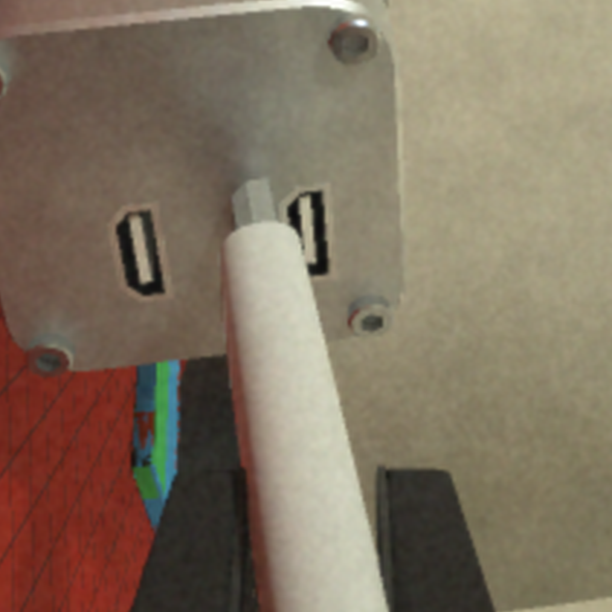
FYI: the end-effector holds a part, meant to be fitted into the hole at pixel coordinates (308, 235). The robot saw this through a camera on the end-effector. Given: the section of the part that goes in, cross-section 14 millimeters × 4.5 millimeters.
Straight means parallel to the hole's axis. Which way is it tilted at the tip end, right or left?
left
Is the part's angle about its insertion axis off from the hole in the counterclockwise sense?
No.
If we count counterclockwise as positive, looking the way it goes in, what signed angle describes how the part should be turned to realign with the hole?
4°
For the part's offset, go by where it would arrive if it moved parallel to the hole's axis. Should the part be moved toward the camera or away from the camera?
away from the camera
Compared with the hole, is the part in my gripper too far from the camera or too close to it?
It's too close to the camera.
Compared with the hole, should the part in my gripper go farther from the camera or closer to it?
It should go farther from the camera.
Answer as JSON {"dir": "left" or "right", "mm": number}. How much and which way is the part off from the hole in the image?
{"dir": "left", "mm": 7.2}
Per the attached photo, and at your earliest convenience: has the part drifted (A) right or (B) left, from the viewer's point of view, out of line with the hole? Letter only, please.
B
